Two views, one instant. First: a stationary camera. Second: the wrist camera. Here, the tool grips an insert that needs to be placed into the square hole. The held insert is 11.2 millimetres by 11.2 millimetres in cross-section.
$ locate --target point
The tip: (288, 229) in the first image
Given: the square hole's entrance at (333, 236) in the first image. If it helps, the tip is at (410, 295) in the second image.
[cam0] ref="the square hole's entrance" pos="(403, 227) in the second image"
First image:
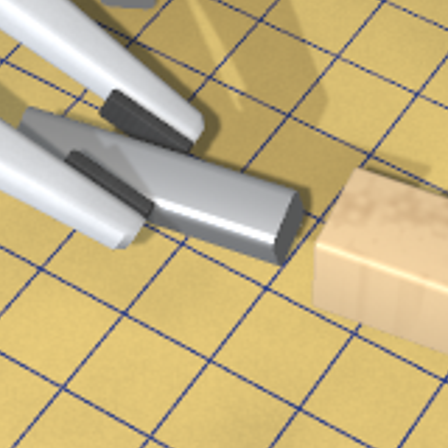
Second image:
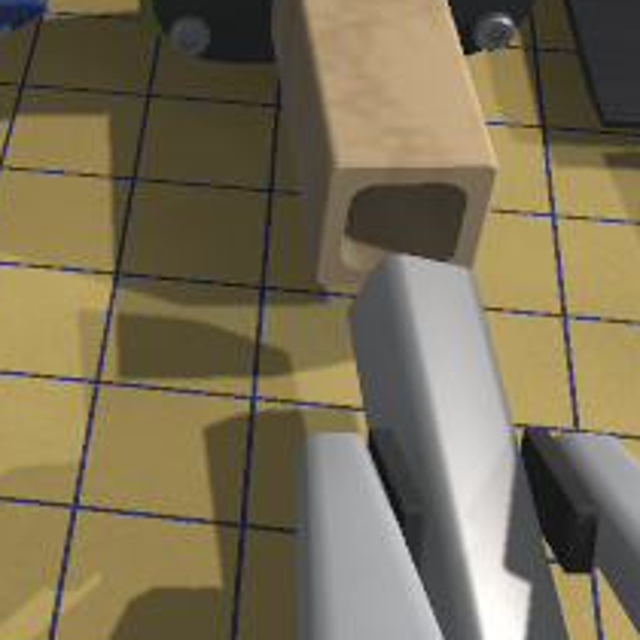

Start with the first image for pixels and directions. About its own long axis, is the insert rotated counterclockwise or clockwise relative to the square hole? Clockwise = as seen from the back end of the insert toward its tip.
clockwise
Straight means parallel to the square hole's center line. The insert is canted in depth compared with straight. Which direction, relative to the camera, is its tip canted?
Toward the camera
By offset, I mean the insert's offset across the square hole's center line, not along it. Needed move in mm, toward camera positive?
2.1 mm
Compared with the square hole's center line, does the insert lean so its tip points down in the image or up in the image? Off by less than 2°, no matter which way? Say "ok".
ok
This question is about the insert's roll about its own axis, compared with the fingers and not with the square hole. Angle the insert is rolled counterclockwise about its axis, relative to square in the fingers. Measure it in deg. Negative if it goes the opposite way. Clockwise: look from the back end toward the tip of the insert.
-18
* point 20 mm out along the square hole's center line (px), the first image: (224, 198)
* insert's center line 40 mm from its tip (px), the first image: (78, 160)
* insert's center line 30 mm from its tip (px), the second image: (461, 531)
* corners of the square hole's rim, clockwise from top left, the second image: (352, 184), (472, 182), (451, 268), (338, 270)
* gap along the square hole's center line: 8.1 mm
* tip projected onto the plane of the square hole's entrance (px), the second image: (398, 243)
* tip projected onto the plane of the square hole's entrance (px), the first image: (333, 244)
